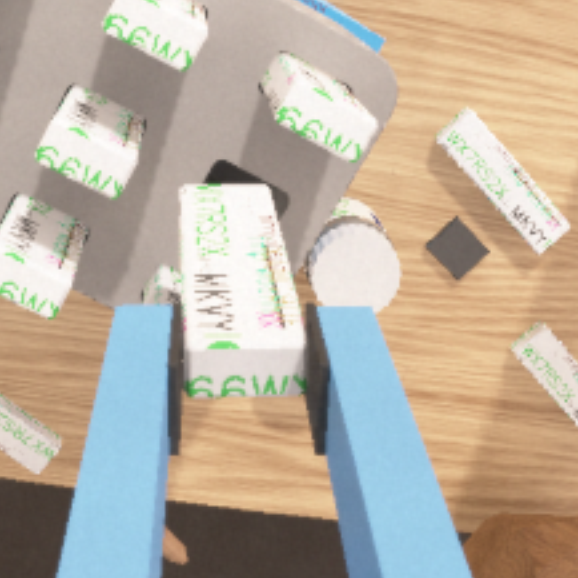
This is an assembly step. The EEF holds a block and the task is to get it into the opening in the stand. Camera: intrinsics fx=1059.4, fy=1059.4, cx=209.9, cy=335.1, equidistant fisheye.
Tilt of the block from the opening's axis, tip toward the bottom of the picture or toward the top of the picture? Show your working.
Tip at x=223, y=205
50 mm back along its center line: x=238, y=313
If it were straight, that would be at x=234, y=287
The difference has a component of 26.6 px toward the bottom of the picture
At about 5.51 px/mm, that's 26.6 / 5.51 = 4.8 mm
Its rear end leans asin(4.8 / 50) = 6° that way, so its tip points toward the top of the picture
Final answer: Up
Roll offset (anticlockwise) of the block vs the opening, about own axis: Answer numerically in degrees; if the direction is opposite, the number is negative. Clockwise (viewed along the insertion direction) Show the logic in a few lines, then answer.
Across its tip, its midline runs from x=182, y=206 to x=264, y=205
Matched to the opening, that would run from x=187, y=187 to x=259, y=223
So it's rolled about 29° anticlockwise
Final answer: 29
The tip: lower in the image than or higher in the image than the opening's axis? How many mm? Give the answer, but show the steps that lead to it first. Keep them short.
Tip at x=223, y=205, opening at x=244, y=197
Gap along the axis ≈ 29.8 mm
Pushed straight in, it lands at x=219, y=171
Its miss has a component of 25.4 px toward the top of the picture
Scale that way ≈ 4.01 px/mm
Offset = 25.4 / 4.01 = 6.3 mm
Final answer: Higher, 6.3 mm
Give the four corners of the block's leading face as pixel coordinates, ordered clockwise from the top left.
x=182, y=188, x=265, y=187, x=264, y=223, x=183, y=224
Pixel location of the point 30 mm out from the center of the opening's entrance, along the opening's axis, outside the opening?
x=251, y=234
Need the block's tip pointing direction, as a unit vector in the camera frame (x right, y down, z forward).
[-0.04, -0.48, 0.88]
